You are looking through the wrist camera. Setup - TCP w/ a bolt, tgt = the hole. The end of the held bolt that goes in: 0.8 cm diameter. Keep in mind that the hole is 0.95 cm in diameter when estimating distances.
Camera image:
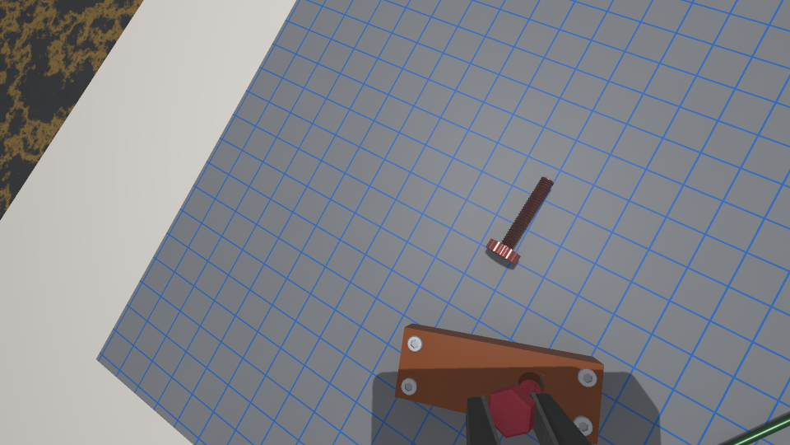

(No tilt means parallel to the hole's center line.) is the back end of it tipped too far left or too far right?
left

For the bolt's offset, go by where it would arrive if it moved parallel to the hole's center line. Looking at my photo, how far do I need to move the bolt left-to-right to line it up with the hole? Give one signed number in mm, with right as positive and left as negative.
+1 mm

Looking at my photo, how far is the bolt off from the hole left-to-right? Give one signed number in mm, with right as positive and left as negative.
-1 mm
